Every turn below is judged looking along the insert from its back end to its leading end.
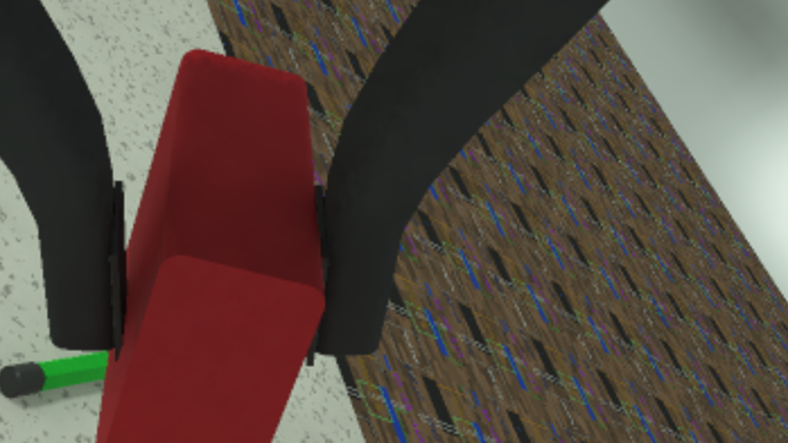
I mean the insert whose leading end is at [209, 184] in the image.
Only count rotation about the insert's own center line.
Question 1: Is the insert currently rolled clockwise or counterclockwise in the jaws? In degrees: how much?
14° clockwise
